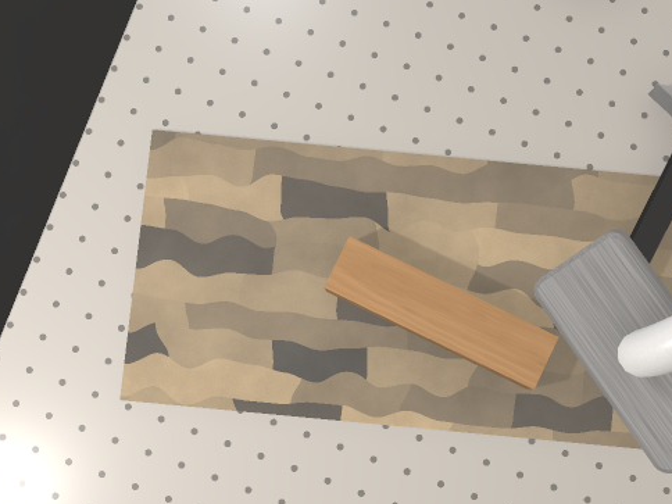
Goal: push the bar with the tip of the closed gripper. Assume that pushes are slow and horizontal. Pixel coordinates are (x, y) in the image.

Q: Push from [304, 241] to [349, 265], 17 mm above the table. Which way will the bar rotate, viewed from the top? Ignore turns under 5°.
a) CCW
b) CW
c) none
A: c
